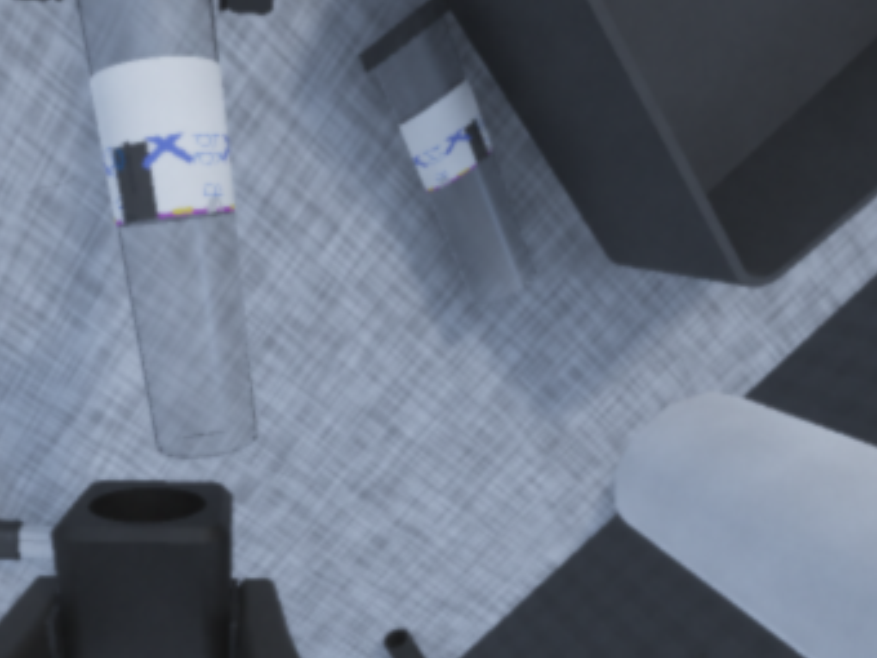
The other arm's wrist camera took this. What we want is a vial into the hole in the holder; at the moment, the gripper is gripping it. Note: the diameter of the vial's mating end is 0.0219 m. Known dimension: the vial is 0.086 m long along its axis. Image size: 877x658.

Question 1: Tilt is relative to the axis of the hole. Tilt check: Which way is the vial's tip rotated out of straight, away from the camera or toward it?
The tip is rotated 3° away from the camera.
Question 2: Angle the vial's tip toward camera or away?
toward
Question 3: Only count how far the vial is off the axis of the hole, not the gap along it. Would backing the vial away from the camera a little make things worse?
Yes
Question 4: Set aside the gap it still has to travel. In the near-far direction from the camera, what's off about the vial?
It's too far from the camera.
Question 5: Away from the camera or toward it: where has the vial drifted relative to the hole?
Away from it
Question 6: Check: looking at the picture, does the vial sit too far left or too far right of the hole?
Too far right
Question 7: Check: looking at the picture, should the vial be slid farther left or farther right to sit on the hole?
Farther left
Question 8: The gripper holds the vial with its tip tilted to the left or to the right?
The tip is tilted to the right.
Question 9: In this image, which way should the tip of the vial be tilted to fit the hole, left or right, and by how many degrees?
Left, 7 degrees
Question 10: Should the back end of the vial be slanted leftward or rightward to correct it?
It should be slanted rightward.
